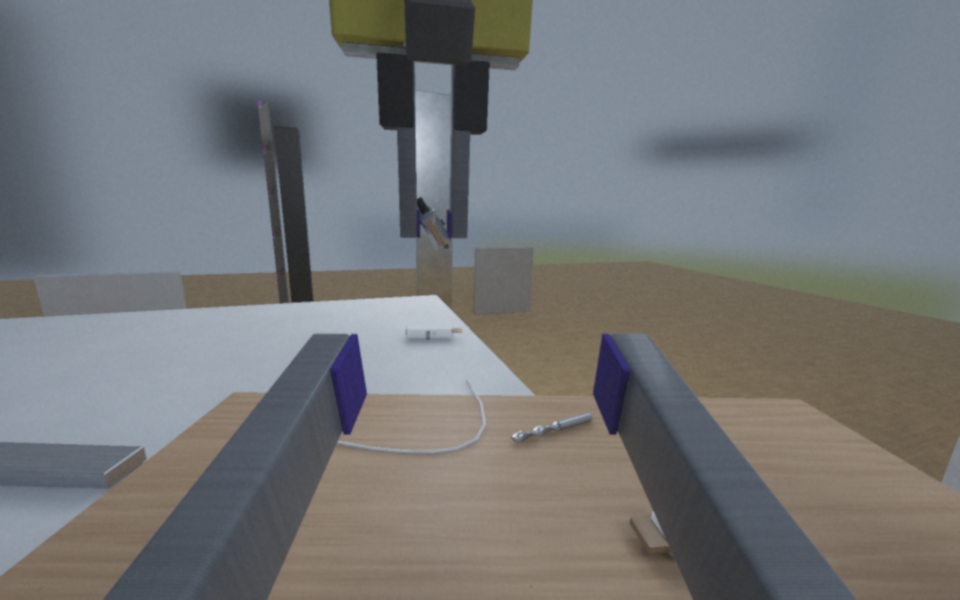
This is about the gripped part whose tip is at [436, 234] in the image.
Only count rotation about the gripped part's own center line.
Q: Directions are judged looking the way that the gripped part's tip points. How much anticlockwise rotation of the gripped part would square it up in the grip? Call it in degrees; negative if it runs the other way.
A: +31

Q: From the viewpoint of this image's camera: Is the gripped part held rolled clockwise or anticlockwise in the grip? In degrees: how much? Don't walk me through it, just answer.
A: Anticlockwise, 31°

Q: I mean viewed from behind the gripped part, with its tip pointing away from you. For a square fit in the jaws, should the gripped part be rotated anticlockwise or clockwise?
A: Anticlockwise

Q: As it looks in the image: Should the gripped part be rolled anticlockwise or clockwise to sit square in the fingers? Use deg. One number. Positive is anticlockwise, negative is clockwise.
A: -31
